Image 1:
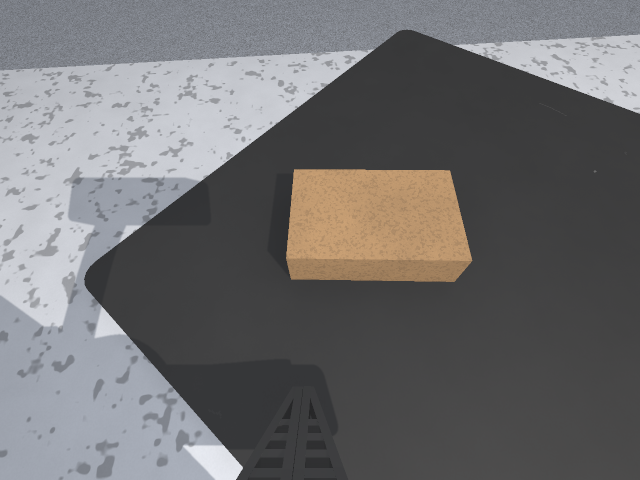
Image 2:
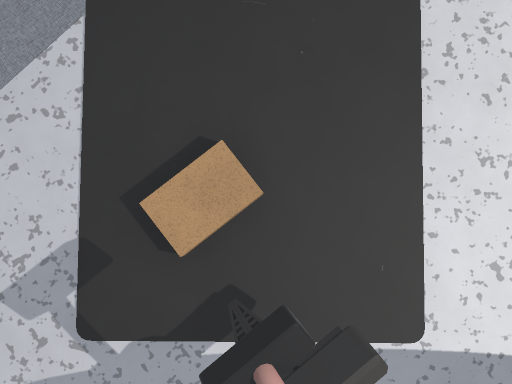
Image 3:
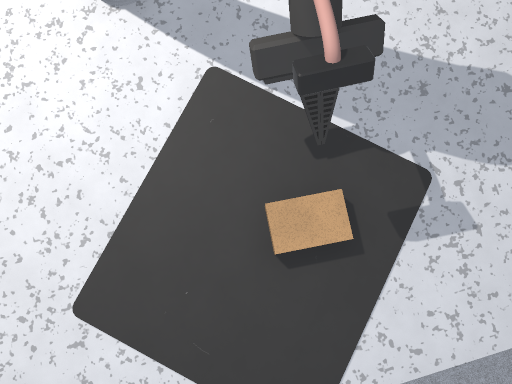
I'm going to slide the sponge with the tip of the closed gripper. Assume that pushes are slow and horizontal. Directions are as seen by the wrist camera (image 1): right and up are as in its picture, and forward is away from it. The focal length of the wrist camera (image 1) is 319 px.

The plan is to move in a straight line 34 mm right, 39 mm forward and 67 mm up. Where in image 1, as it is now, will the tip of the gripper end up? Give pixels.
[368, 240]

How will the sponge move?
It slides along with almost no turn.

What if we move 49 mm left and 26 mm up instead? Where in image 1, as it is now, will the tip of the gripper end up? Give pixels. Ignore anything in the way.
[191, 332]
